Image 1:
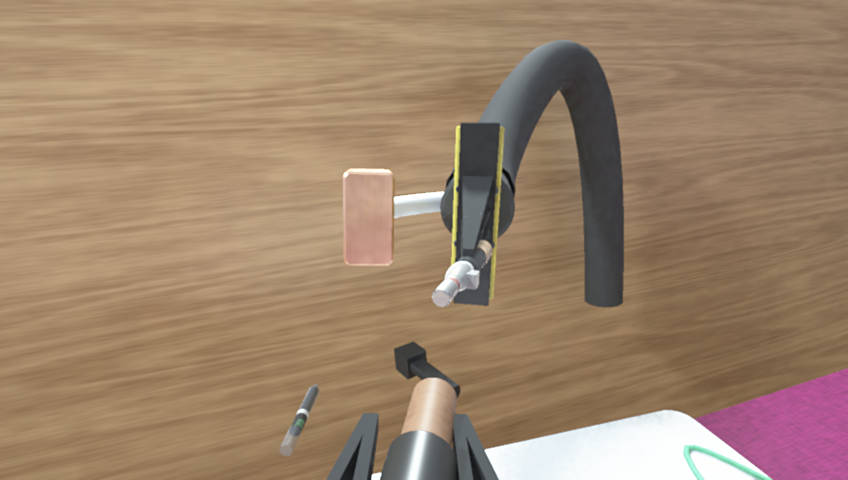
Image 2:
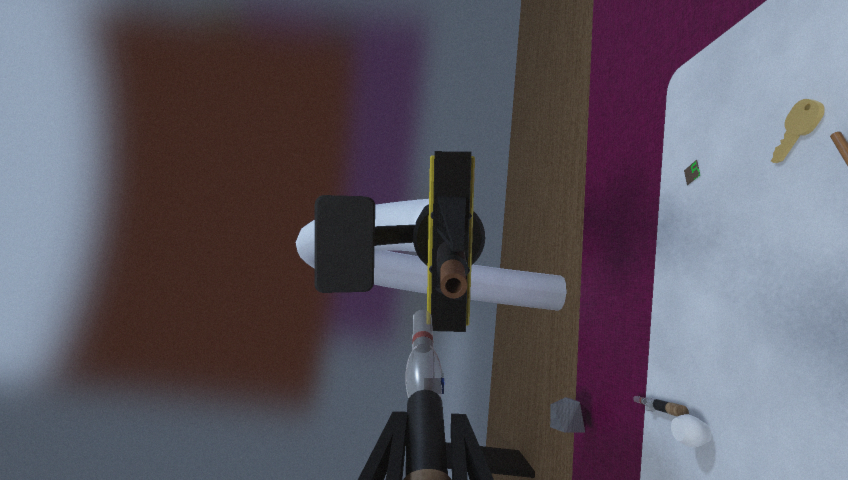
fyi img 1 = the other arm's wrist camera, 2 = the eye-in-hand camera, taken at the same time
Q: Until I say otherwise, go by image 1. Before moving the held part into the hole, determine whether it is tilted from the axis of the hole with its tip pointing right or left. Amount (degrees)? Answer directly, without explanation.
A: 10 degrees left
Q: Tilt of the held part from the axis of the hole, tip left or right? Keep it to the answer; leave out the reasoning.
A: Left
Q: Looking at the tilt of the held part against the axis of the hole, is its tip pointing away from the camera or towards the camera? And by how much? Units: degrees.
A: 2 degrees towards
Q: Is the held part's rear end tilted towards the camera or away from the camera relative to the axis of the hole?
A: Away
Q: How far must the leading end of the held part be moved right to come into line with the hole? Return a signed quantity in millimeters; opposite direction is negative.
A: 4.2
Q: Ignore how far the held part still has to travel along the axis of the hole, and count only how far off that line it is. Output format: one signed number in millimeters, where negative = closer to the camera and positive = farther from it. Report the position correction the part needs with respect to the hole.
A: 10.0
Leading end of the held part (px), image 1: (440, 298)
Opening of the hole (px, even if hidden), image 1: (434, 397)
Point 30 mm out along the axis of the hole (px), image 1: (447, 333)
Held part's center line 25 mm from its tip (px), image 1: (460, 275)
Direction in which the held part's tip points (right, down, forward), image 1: [-0.32, 0.19, -0.93]
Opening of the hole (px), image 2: (453, 285)
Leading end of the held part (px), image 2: (422, 317)
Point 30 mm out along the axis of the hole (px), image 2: (457, 322)
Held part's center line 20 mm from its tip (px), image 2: (423, 364)
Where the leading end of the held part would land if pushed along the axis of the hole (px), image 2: (425, 279)
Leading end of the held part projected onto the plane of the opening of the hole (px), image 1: (425, 355)
